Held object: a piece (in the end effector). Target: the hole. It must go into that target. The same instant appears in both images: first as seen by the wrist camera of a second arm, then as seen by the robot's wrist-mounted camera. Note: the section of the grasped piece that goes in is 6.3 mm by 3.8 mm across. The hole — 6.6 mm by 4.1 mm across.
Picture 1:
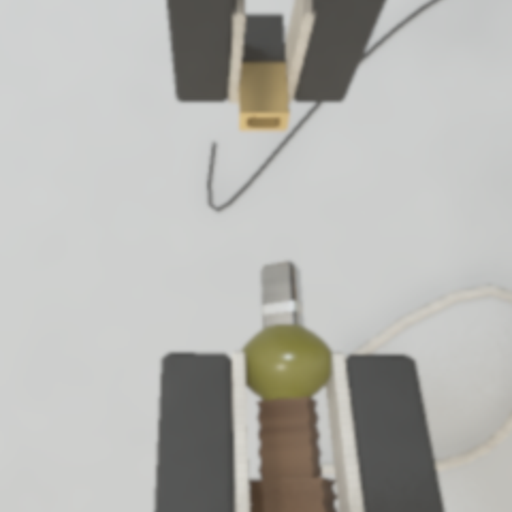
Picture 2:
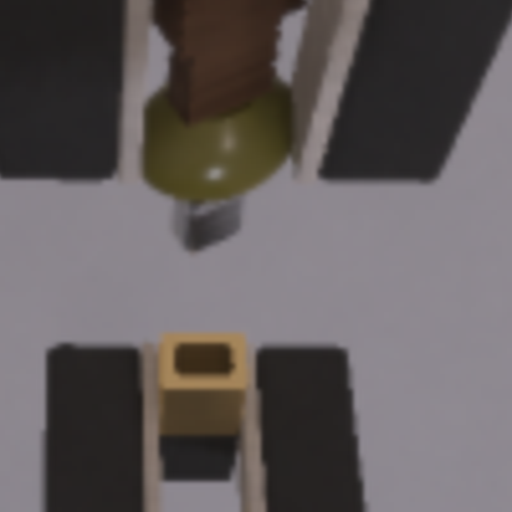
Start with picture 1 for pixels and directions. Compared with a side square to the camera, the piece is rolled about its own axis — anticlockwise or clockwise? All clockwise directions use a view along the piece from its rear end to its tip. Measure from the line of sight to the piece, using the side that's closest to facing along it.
anticlockwise
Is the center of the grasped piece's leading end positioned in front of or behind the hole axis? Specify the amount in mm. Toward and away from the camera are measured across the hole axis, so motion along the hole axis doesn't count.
in front, 2 mm
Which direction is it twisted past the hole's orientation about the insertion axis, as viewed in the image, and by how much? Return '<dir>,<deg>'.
counterclockwise,28
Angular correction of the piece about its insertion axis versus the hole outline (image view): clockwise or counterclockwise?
clockwise
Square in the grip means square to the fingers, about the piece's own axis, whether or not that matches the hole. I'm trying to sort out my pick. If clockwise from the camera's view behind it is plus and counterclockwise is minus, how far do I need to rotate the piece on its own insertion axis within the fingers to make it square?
28°
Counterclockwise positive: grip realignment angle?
-28°
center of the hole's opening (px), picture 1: (263, 122)
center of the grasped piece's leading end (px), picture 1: (280, 265)
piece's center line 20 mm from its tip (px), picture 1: (286, 392)
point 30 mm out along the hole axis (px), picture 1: (270, 275)
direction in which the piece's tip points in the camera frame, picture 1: [0.01, -0.86, 0.51]
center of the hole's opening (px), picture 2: (203, 360)
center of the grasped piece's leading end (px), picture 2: (205, 231)
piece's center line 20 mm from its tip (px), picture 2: (218, 102)
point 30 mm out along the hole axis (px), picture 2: (221, 207)
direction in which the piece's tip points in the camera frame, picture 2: [-0.01, 0.56, 0.83]
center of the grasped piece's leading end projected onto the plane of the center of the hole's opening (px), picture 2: (190, 377)
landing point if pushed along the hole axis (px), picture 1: (272, 116)
